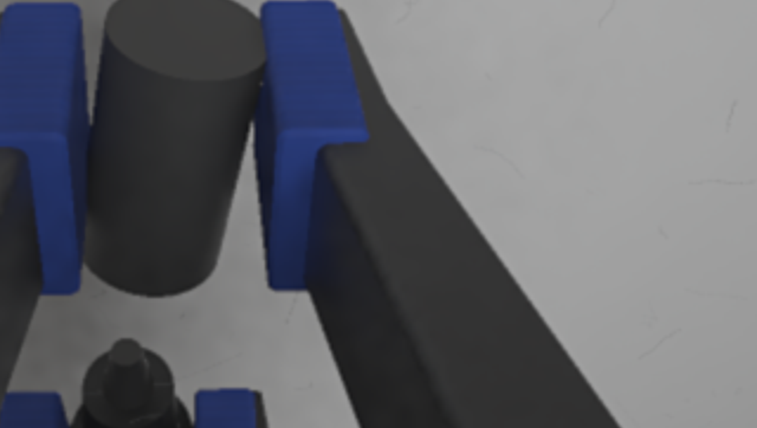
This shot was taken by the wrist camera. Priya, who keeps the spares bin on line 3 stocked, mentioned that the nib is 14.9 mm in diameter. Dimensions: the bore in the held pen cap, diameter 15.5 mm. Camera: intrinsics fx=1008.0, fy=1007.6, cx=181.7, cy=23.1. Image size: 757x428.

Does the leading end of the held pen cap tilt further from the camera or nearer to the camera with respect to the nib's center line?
Nearer
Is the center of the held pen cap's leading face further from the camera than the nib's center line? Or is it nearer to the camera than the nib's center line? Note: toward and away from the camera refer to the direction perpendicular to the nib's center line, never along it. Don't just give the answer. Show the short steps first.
Leading end at (147, 242), nib at (126, 351)
Gap along the axis ≈ 26.0 mm
Pushed straight on, it lands at (152, 365)
Its miss has a component of 16.1 px nearer to the camera
Scale that way ≈ 6.37 px/mm
Offset = 16.1 / 6.37 = 2.5 mm
Answer: Nearer
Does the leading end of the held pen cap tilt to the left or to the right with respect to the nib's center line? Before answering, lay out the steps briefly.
Leading end at (147, 242)
30 mm back along its center line: (186, 40)
If it were straight, that would be at (140, 53)
The difference has a component of 47.1 px to the right
At about 9.61 px/mm, that's 47.1 / 9.61 = 4.9 mm
Its tail end leans asin(4.9 / 30) = 9° that way, so its leading end points to the left
Answer: Left
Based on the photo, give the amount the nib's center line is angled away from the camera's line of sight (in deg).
34
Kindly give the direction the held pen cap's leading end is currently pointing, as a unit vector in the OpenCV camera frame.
[-0.15, 0.83, 0.54]
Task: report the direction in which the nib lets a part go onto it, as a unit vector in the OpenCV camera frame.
[0.00, 0.78, 0.62]
